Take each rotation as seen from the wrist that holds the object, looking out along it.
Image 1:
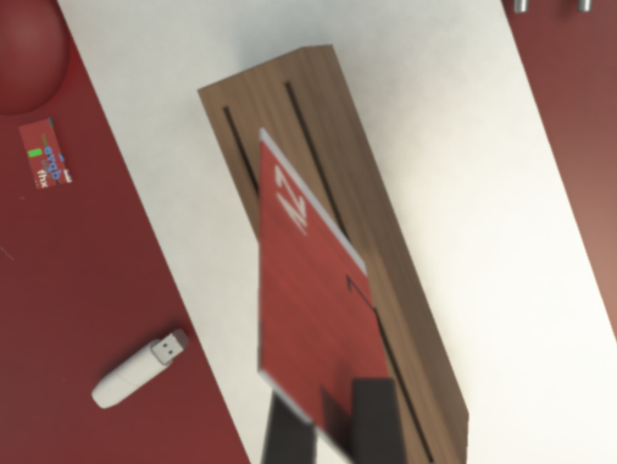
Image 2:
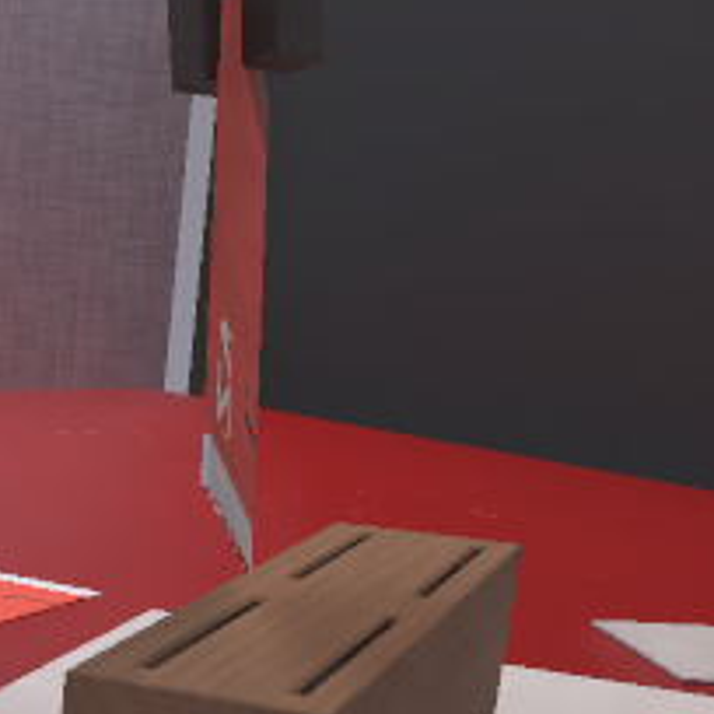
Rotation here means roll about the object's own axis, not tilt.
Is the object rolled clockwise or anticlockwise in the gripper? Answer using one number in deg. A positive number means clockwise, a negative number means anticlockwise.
-31.2

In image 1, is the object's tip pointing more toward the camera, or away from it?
away
